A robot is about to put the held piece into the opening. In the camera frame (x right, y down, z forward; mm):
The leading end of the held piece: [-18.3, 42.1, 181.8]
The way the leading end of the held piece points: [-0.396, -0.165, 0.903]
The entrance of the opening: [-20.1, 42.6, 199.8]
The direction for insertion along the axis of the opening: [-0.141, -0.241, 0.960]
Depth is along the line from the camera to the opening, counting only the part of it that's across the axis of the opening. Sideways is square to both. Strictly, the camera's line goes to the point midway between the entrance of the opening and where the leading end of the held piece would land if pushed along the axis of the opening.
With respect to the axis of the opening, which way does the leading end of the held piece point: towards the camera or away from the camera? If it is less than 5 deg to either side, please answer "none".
none

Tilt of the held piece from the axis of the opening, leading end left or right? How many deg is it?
left, 15.4 deg

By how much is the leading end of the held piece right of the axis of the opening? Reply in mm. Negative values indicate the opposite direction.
-0.4

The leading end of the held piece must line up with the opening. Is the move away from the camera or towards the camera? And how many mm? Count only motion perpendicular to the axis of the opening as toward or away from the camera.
away, 4.9 mm
